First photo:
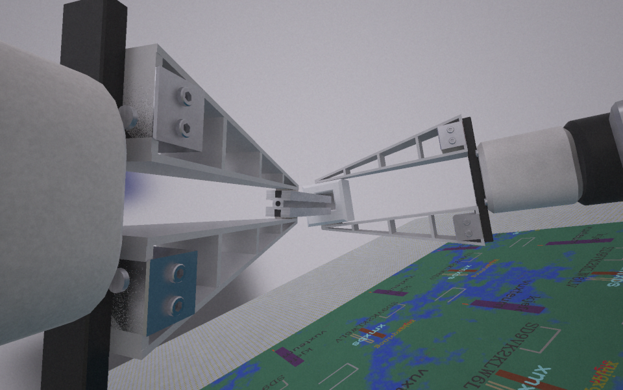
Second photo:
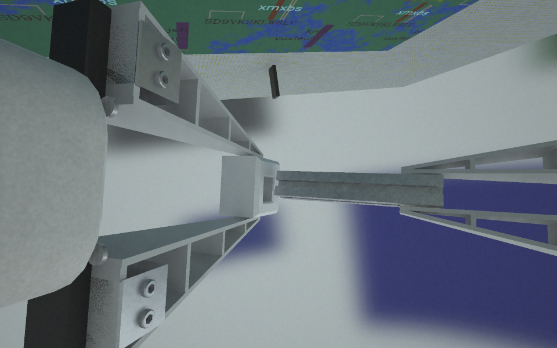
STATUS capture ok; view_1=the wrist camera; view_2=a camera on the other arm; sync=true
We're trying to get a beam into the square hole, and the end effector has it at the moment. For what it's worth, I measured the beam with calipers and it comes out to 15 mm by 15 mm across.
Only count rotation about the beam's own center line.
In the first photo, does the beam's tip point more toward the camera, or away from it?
away
